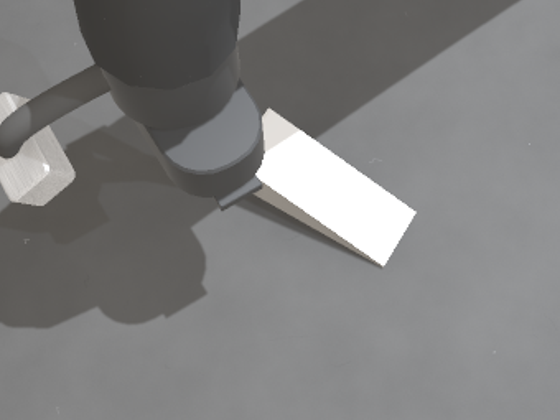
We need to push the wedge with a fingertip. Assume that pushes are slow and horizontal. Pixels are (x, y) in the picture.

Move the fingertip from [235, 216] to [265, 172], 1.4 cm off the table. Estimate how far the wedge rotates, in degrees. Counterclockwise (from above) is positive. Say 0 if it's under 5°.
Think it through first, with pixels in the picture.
In the picture, it goes mostly up.
The center of mass is at [304, 179].
The push's line passes left of the center of mass.
Pushing up, left of the center of mass, turns it clockwise.
Answer: -15
